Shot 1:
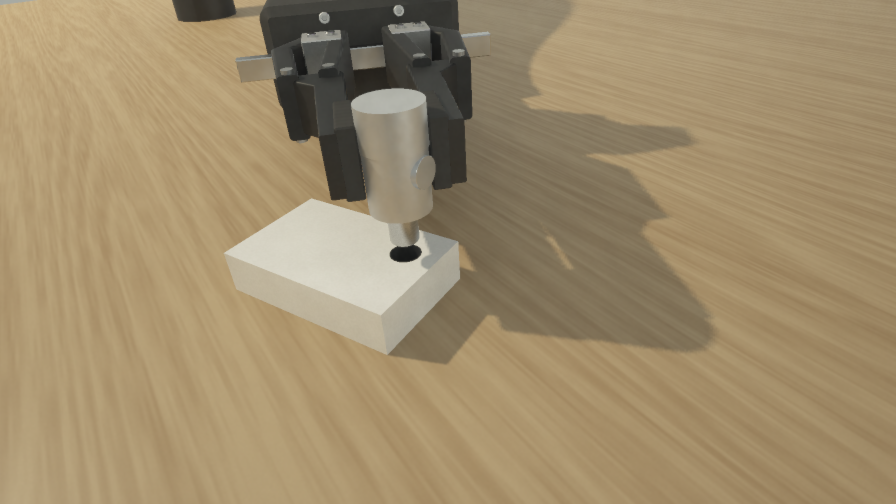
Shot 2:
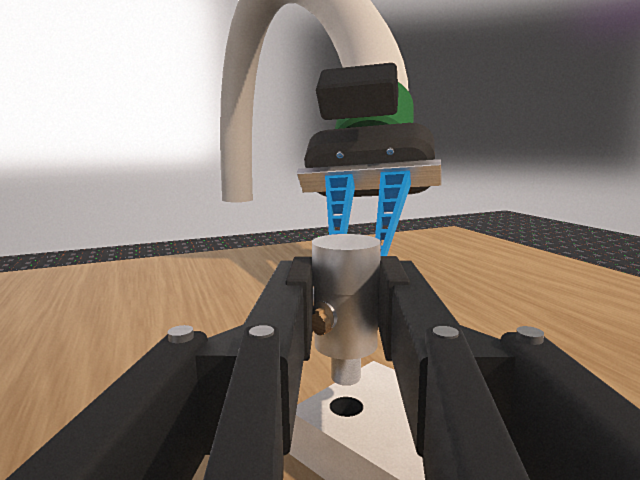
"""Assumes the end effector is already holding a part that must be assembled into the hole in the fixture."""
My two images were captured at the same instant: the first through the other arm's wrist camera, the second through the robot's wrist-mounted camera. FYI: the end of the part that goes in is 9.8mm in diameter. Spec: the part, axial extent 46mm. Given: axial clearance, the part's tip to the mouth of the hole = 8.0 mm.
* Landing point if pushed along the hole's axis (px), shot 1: [407, 259]
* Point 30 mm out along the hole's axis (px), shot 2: [346, 319]
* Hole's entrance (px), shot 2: [346, 406]
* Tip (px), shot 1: [404, 238]
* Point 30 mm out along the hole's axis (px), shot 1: [396, 173]
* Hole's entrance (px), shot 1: [405, 253]
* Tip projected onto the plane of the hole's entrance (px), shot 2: [345, 399]
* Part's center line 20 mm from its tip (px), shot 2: [345, 321]
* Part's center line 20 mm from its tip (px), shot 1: [398, 184]
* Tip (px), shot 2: [345, 377]
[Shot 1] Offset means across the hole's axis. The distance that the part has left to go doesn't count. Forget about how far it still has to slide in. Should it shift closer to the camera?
No
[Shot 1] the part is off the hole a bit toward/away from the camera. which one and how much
toward, 3.6 mm
